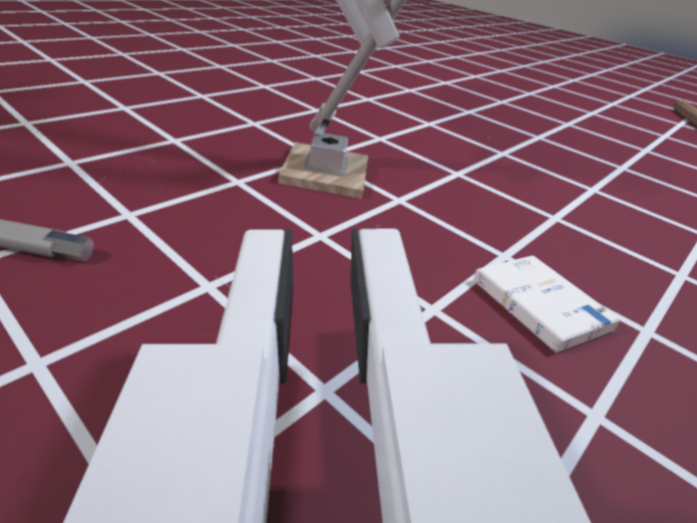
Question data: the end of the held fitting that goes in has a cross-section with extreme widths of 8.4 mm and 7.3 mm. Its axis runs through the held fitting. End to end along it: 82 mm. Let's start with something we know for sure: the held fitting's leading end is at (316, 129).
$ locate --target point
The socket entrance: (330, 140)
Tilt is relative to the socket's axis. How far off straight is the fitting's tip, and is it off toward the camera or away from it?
11°, away from the camera
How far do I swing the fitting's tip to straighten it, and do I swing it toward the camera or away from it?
11°, toward the camera
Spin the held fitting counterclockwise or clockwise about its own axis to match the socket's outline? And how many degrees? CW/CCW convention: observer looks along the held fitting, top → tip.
Hard to tell from this view: probably between 18° clockwise and 10° counterclockwise. I'd look again from closer, or from another side.
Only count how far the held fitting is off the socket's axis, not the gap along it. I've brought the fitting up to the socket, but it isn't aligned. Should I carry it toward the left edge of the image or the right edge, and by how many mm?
The right edge, 7.6 mm
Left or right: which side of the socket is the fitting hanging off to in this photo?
left
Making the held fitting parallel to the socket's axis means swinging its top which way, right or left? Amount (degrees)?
Left, 21°
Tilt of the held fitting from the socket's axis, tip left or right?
Left
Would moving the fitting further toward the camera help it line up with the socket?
Yes
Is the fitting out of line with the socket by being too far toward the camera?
No
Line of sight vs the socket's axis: 68°
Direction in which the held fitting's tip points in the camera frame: [-0.46, 0.66, 0.60]
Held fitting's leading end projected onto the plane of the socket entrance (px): (315, 132)
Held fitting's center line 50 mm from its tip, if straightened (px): (330, 23)
